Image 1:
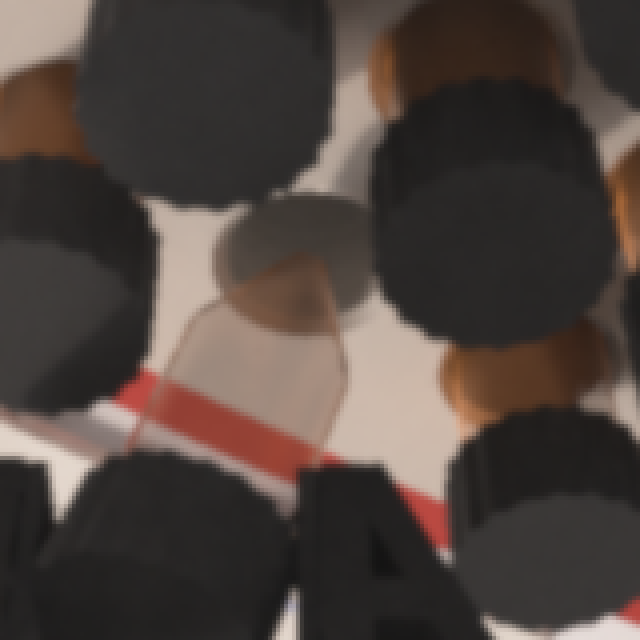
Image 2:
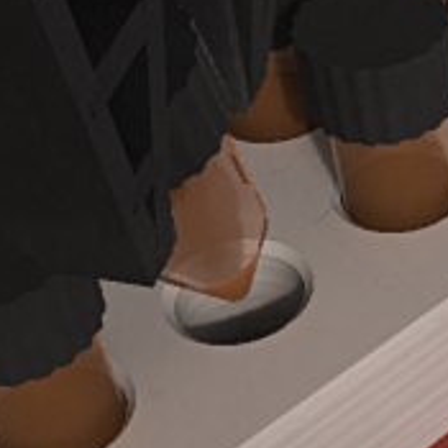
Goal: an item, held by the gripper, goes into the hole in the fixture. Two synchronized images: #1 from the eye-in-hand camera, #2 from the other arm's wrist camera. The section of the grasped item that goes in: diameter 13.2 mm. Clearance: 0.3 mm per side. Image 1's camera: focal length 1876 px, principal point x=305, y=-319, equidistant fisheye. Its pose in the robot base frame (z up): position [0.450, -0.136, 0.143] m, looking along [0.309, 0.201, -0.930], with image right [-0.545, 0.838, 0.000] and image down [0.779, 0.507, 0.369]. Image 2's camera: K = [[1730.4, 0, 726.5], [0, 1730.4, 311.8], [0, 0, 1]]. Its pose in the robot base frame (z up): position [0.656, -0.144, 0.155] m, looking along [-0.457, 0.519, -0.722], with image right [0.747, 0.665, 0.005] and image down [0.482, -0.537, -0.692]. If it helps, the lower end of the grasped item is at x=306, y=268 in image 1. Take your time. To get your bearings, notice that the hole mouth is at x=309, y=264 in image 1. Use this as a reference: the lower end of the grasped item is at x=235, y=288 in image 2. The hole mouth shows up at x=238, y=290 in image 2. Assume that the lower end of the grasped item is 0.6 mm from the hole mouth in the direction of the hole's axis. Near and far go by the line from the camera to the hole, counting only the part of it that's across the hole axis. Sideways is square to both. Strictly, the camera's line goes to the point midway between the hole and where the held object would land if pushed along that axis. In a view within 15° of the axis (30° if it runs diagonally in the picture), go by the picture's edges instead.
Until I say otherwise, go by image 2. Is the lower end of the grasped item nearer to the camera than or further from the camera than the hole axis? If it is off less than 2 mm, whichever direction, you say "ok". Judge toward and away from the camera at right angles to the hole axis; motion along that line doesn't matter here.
ok
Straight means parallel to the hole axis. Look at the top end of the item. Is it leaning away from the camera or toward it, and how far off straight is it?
Toward the camera, 14 degrees
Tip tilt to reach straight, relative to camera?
14° toward the camera.
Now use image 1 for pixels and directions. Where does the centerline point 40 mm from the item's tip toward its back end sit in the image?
x=141, y=632
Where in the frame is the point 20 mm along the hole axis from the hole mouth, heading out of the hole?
x=309, y=435
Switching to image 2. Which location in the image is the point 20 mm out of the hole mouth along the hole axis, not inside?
x=197, y=147
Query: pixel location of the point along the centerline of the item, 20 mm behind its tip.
x=176, y=186
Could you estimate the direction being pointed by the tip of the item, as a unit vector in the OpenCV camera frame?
[0.03, 0.47, 0.88]
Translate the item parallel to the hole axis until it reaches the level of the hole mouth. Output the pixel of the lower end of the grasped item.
x=236, y=292
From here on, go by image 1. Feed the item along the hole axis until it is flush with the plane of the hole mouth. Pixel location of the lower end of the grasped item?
x=306, y=263
